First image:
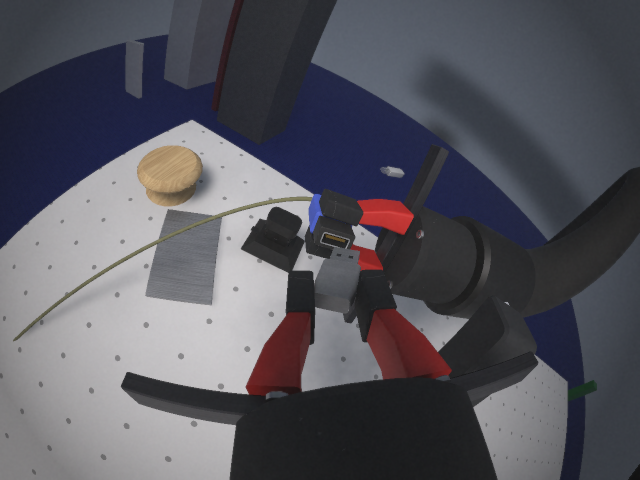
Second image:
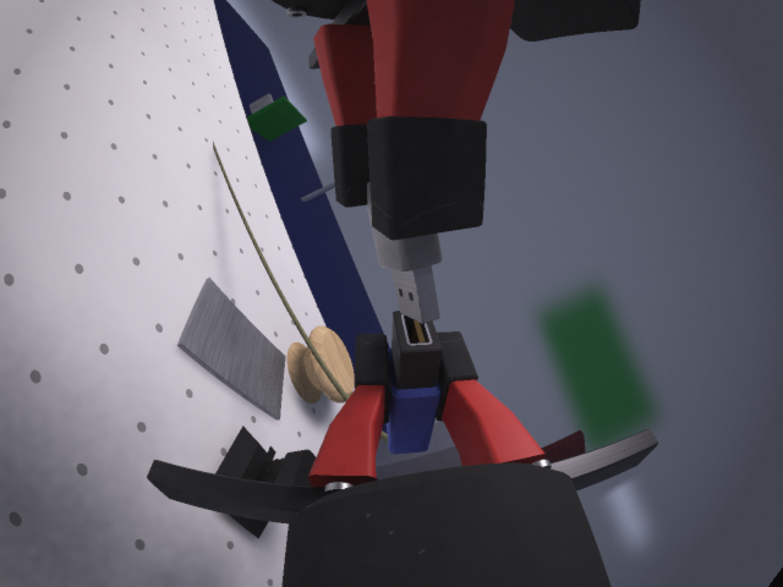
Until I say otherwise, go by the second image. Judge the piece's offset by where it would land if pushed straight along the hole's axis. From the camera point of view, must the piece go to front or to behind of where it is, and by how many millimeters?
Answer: To behind, 5.0 mm
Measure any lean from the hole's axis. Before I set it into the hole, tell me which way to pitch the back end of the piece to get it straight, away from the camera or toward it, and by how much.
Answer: Toward the camera by 13.9°
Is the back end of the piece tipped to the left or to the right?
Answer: left
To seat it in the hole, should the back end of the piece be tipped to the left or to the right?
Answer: right
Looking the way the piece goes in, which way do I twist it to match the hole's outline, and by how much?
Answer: Clockwise, 18.4°
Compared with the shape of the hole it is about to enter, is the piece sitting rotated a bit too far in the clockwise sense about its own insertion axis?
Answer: No
